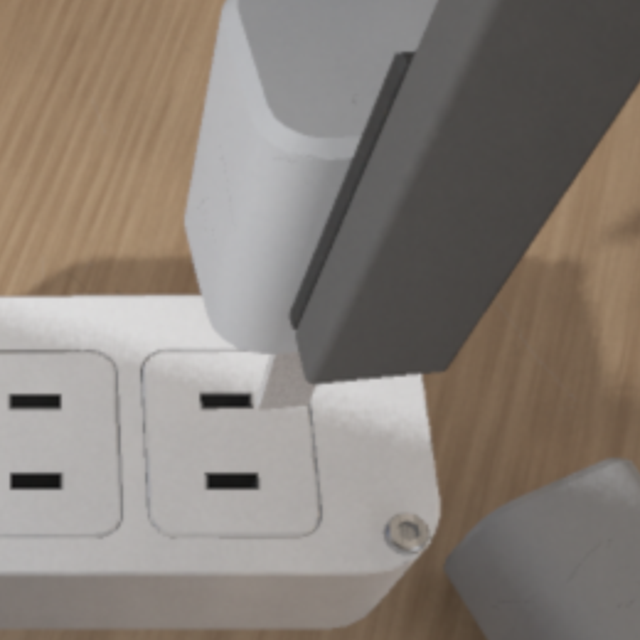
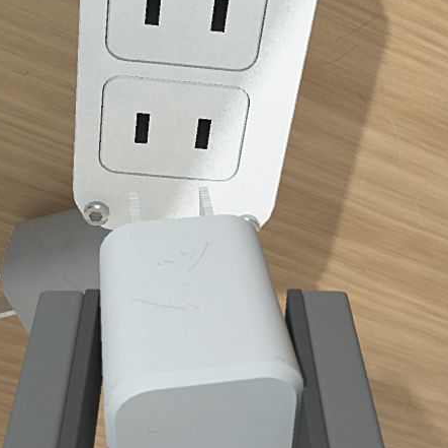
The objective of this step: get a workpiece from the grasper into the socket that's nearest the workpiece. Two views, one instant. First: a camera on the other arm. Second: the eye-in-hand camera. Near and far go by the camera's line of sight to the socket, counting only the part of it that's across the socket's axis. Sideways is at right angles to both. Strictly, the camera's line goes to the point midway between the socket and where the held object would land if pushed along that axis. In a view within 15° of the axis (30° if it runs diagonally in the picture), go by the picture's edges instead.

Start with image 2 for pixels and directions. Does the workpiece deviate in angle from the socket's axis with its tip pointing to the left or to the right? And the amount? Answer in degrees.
left, 8 degrees

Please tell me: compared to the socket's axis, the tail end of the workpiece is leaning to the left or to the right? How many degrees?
right, 8 degrees

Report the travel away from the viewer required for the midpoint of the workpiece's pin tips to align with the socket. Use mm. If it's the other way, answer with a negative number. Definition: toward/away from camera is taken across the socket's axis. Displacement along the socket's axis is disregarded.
-1

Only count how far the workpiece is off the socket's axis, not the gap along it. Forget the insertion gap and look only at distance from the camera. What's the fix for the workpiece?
Move it toward the camera.

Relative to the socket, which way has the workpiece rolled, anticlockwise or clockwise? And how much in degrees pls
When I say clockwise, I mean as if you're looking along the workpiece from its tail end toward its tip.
anticlockwise, 6 degrees

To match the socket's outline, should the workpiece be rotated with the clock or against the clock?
with

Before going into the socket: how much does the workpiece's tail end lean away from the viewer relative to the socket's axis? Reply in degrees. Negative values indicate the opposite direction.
0
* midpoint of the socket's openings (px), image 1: (229, 440)
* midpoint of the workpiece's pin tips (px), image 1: (270, 364)
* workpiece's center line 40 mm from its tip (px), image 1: (348, 108)
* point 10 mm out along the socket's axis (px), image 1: (242, 406)
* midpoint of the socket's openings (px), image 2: (172, 131)
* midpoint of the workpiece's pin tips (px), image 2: (168, 201)
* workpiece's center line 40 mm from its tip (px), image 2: (198, 391)
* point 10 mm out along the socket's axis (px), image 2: (171, 159)
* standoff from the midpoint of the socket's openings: 21 mm
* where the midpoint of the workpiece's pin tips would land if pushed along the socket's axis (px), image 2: (171, 136)
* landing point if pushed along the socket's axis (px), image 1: (239, 440)
